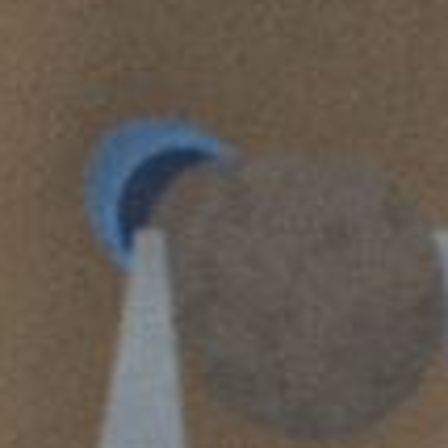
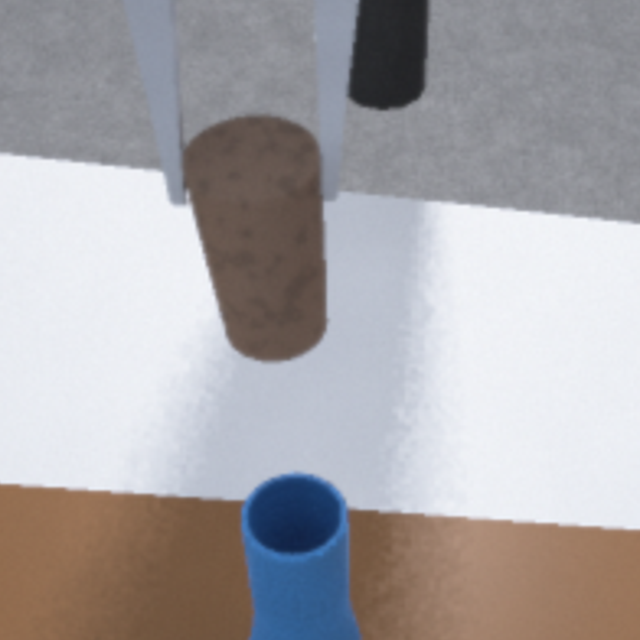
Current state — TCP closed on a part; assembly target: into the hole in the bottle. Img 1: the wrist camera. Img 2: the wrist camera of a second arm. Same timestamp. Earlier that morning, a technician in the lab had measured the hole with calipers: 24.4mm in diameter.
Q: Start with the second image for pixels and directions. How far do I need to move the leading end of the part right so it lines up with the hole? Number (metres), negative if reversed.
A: 0.0005
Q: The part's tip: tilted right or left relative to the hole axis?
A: right
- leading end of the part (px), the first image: (233, 247)
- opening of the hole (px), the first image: (185, 216)
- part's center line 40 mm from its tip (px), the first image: (300, 286)
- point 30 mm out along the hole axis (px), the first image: (200, 229)
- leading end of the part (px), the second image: (276, 324)
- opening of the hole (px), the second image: (294, 514)
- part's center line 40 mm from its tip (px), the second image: (253, 172)
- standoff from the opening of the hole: 0.0723 m
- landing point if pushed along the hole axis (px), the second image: (293, 518)
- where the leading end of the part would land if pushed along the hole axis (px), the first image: (187, 210)
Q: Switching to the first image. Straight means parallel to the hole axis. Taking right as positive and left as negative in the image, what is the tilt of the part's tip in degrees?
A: -3°
